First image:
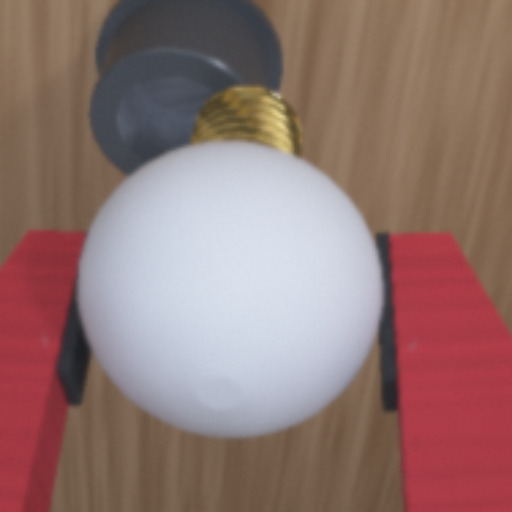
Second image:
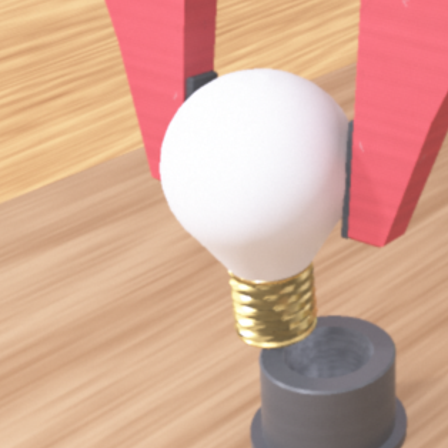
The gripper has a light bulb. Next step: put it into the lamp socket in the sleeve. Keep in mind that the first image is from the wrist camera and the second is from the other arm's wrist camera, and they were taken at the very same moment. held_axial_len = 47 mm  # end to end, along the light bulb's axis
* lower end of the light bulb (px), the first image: [248, 130]
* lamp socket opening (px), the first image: [174, 125]
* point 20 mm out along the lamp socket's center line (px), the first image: [153, 221]
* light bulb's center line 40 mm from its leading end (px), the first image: [224, 342]
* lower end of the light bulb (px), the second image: [277, 325]
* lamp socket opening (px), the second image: [328, 351]
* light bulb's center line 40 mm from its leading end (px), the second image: [257, 119]
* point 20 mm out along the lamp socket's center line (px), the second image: [326, 249]
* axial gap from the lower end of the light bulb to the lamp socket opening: 2 mm
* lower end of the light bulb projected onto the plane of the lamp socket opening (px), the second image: [277, 337]
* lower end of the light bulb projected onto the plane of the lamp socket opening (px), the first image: [249, 119]

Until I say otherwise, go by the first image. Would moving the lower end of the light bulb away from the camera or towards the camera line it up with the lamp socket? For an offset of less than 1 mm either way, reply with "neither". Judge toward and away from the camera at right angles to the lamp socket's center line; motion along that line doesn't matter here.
away

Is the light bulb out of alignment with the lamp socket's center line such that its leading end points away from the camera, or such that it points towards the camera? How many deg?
away, 3 degrees

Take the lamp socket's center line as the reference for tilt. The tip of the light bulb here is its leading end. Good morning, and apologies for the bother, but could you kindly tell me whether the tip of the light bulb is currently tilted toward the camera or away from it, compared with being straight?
Away

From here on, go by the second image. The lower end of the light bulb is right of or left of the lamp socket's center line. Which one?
left

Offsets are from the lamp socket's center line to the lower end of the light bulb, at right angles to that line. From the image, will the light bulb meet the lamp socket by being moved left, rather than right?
No
